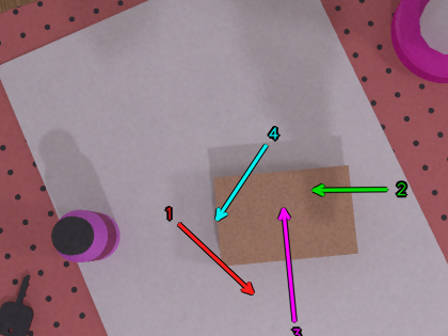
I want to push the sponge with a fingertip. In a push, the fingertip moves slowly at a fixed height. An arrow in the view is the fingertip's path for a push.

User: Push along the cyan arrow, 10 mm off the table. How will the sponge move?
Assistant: It slides, and turns counterclockwise by about 35° (seen from above).
